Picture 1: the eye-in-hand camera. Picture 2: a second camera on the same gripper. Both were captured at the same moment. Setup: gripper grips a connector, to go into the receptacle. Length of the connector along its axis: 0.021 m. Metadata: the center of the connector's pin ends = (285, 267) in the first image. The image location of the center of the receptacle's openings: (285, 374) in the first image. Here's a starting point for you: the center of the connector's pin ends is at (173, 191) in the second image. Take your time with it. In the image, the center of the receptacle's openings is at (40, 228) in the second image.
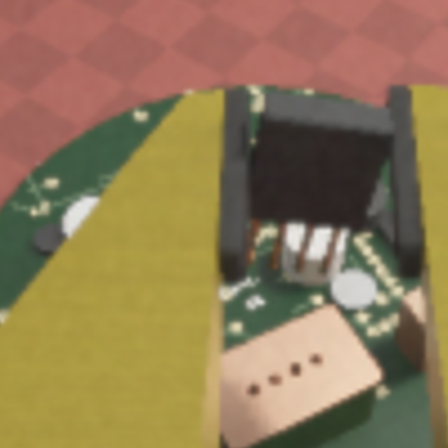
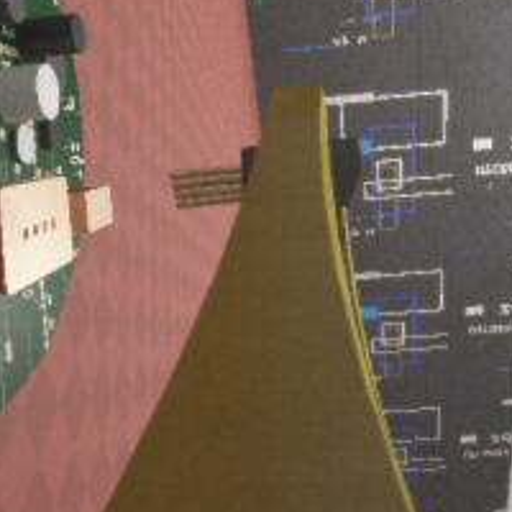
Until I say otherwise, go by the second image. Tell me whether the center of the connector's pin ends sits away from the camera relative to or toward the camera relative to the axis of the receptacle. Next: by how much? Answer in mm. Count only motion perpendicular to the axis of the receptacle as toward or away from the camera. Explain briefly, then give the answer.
The second image: tip at (173, 191), receptacle at (40, 228)
The first image: tip at (285, 267), receptacle at (285, 374)
Let g be the gap along the axis, d the offset away from the second image's camera, and s the offset downward in the second image
s ≈ -2.9 mm
In the second image it looks 14.2 mm out along the axis: 0.92 g + 0.38 d + 0.01 s = 14.2
In the first image it looks -1.3 mm across the axis (right is positive): 0.86 d + 0.51 s = -1.3
Solving: g = 15.4 mm, d = 0.2 mm
Final answer: Away, 0.2 mm
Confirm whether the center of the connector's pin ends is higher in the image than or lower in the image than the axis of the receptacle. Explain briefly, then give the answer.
Tip at (173, 191), receptacle at (40, 228)
Gap along the axis ≈ 15.3 mm
Pushed straight in, it lands at (39, 202)
Its miss has a component of 25.9 px up in the image
Scale that way ≈ 8.88 px/mm
Offset = 25.9 / 8.88 = 2.9 mm
Final answer: Higher
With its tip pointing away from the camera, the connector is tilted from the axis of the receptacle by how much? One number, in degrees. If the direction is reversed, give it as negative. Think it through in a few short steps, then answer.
If it were straight, the connector would be seen about 78° from end-on
It's seen about 86° from end-on
Its rear end leans 86 - 78 = 8° away from the camera, so its tip points toward the camera
Final answer: -8
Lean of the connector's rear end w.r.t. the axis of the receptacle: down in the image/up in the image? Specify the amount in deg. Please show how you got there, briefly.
Tip at (173, 191)
20 mm back along its center line: (347, 174)
If it were straight, that would be at (350, 175)
The difference has a component of 2.5 px up in the image
At about 8.8 px/mm, that's 2.5 / 8.8 = 0.3 mm
Its rear end leans asin(0.3 / 20) = 1° that way, so its tip points down in the image
Final answer: Up, 1 degree
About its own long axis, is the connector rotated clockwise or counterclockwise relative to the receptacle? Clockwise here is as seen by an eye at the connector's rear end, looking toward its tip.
Clockwise
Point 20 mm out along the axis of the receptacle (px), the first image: (299, 262)
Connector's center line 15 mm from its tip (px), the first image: (316, 159)
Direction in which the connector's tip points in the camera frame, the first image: [-0.20, 0.72, 0.67]
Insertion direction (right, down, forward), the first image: [-0.08, 0.68, 0.73]
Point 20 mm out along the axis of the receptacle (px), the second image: (216, 213)
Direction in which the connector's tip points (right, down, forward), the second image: [-0.99, 0.09, -0.10]
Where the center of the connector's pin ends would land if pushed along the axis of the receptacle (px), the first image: (276, 351)
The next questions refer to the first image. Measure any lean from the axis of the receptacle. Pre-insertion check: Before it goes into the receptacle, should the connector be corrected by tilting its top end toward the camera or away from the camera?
Its top end should be tilted 5° toward the camera.
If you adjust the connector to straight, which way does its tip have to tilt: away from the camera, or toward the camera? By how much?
Away from the camera, 5 degrees
